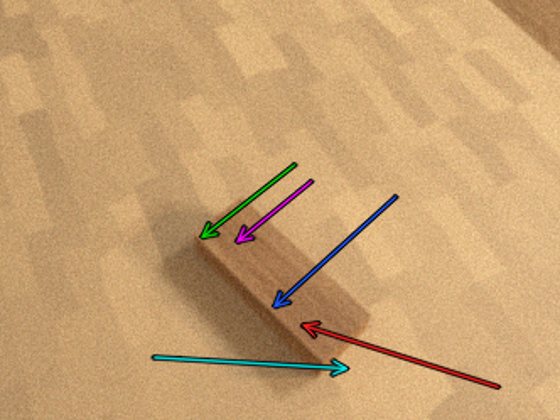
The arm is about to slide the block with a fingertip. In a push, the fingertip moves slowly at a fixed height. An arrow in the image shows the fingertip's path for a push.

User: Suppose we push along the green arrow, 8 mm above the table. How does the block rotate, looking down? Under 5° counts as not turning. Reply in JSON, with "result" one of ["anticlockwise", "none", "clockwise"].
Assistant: {"result": "anticlockwise"}
